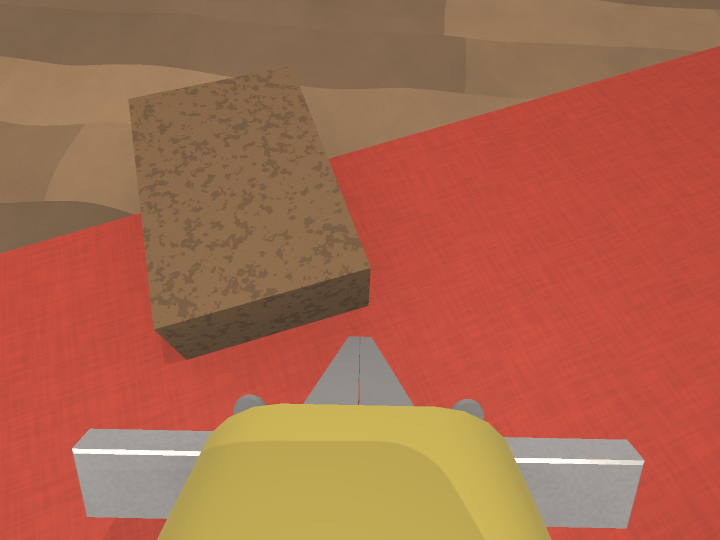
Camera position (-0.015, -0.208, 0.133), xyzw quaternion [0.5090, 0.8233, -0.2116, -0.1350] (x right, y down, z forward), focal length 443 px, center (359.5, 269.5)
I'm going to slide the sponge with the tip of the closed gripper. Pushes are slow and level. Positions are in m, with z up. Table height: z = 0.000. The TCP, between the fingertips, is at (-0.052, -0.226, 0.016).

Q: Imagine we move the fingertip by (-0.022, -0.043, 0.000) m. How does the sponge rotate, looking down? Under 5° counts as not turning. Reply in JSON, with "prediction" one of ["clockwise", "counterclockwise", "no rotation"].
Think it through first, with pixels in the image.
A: The push goes from (359, 346) to (268, 229).
In the image, it goes mostly up.
The center of mass is at (244, 198). Projected to the push's height, it's at (241, 192).
The push's line passes through the center of mass.
Pushing up, through the center of mass, slides it with almost no turn.
Answer: {"prediction": "no rotation"}
